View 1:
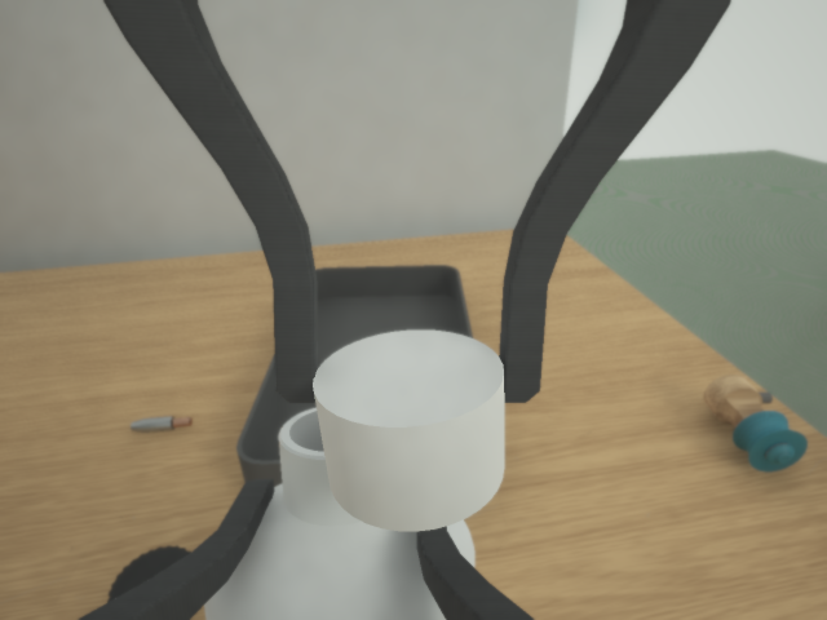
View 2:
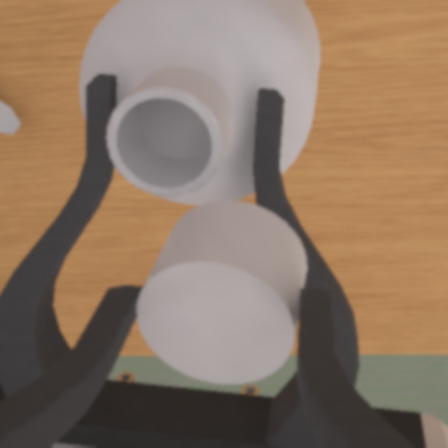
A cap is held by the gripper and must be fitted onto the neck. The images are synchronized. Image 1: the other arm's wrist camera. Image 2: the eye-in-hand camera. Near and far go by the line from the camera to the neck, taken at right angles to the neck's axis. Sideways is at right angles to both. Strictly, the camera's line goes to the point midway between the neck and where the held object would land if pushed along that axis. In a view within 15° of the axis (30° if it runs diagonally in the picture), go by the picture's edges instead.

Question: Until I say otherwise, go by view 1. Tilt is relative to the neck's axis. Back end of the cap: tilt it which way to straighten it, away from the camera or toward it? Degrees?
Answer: Away from the camera, 7.9°

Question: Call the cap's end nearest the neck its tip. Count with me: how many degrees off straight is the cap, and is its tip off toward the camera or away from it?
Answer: 7.9 degrees, away from the camera.

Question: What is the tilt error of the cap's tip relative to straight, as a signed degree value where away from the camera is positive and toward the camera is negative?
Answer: +7.9°

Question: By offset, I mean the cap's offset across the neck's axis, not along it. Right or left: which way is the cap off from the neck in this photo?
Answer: It's off to the right.

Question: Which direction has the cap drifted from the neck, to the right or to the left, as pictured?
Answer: It has drifted to the right.

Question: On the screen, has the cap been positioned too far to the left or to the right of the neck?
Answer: It has been positioned too far to the right.

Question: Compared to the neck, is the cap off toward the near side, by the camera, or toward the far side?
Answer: Toward the near side, 22.0 mm.

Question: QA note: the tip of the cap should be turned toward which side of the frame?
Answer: Left

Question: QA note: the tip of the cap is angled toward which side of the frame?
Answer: Right
